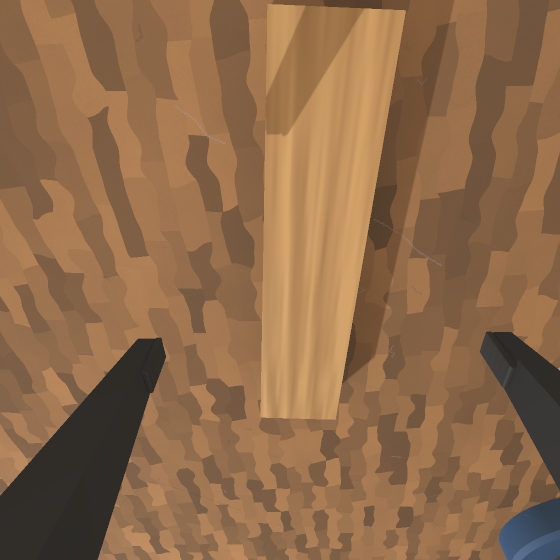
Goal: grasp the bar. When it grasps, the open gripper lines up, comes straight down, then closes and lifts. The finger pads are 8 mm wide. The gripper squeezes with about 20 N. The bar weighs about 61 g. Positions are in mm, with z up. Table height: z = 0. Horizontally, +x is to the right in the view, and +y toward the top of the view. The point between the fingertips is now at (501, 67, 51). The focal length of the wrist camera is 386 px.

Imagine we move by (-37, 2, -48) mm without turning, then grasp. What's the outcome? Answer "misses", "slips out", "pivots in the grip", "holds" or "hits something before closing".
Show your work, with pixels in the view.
Open fingertips: (104, 264) and (340, 259)
Their height above the table: 4 mm
Way in: a finger hits the bar at (344, 283).
Answer: hits something before closing
